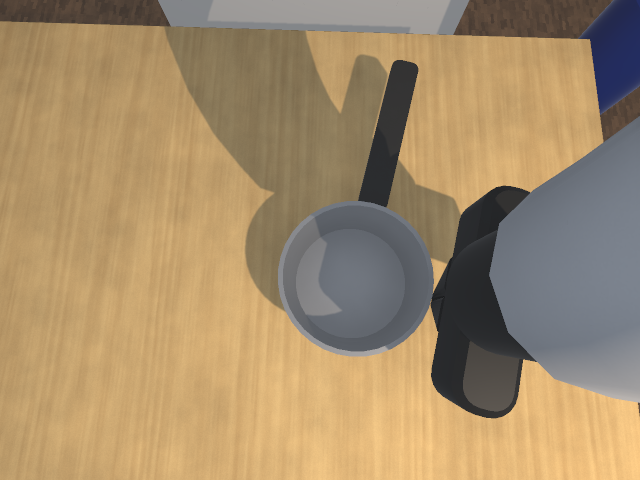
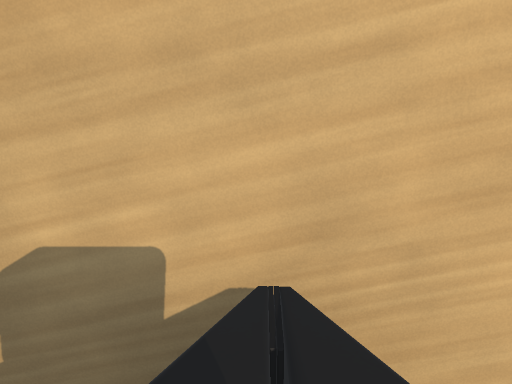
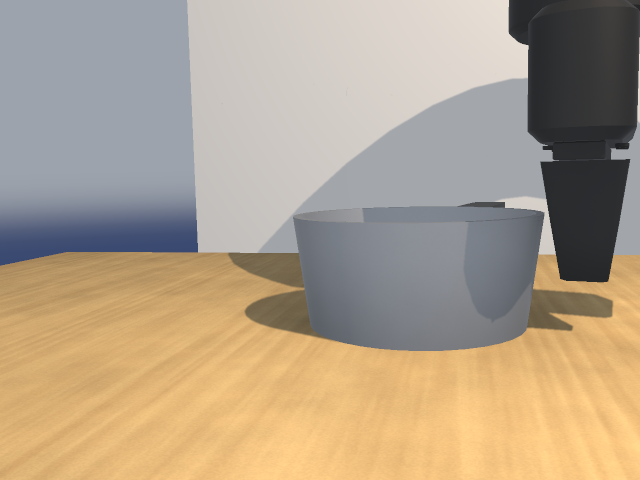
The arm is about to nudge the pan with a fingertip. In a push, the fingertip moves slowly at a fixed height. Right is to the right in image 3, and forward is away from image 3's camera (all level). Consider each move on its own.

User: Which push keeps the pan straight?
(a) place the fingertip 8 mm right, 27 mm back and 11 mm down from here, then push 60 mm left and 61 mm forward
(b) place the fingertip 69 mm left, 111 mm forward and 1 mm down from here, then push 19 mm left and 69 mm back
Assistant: (a)

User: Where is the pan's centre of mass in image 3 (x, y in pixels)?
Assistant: [422, 274]

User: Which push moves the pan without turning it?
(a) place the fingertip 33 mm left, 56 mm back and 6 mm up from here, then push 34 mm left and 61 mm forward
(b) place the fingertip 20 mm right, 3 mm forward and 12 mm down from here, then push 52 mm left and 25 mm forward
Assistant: (b)
